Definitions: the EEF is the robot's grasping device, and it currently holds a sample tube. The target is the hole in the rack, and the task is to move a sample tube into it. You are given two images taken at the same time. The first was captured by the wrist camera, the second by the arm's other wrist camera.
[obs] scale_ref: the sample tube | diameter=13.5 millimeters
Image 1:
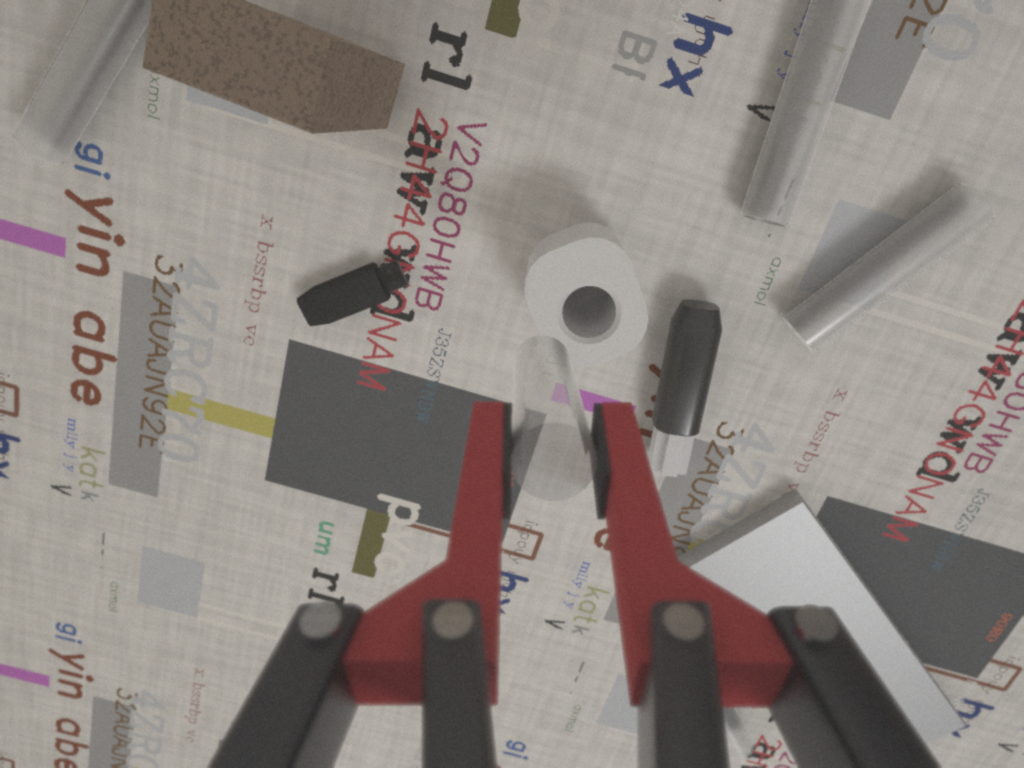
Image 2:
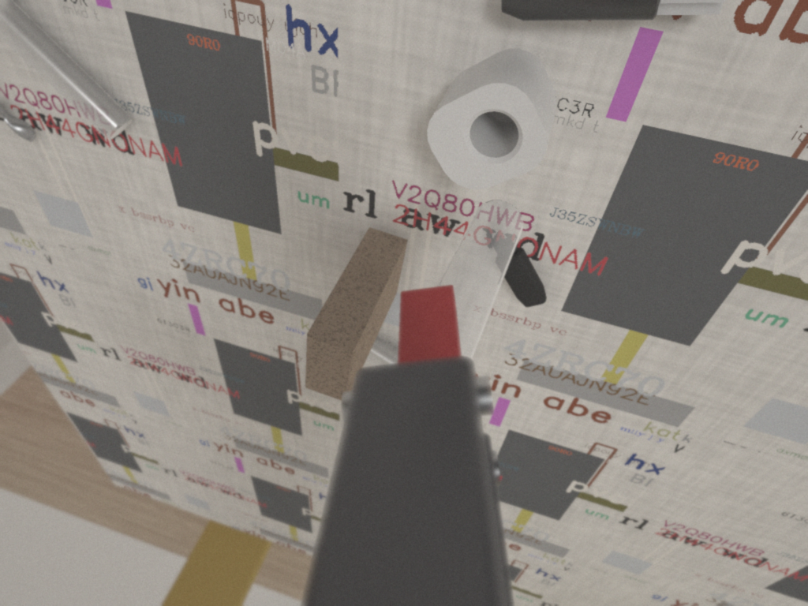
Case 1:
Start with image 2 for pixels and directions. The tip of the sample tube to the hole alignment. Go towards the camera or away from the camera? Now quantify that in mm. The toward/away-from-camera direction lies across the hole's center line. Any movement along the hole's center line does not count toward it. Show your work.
Image 2: tip at [499, 219], hole at [493, 137]
Image 1: tip at [541, 361], hole at [589, 313]
Let g be the gap along the axis, d the offset away from image 2's camera, and s the offset to the right in image 2
s ≈ 9.3 mm
In image 2 it looks 19.4 mm out along the axis: 0.47 g + 0.88 d - 0.05 s = 19.4
In image 1 it looks 9.0 mm out along the axis: 0.27 g - 0.53 d + 0.8 s = 9.0
Solving: g = 24.5 mm, d = 9.5 mm
So: towards, 9.5 mm
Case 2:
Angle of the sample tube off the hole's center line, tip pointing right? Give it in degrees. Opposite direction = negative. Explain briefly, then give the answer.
Tip at [499, 219]
30 mm back along its center line: [469, 286]
If it were straight, that would be at [477, 292]
The difference has a component of 9.8 px left
At about 4.26 px/mm, that's 9.8 / 4.26 = 2.3 mm
Its tail end leans asin(2.3 / 30) = 4° that way, so its tip points right
So: 4
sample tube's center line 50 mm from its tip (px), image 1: [551, 444]
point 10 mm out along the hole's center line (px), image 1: [591, 324]
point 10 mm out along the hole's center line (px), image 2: [486, 153]
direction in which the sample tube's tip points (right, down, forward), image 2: [0.36, -0.63, 0.68]
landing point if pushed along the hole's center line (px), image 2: [513, 174]
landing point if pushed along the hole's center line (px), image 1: [543, 331]
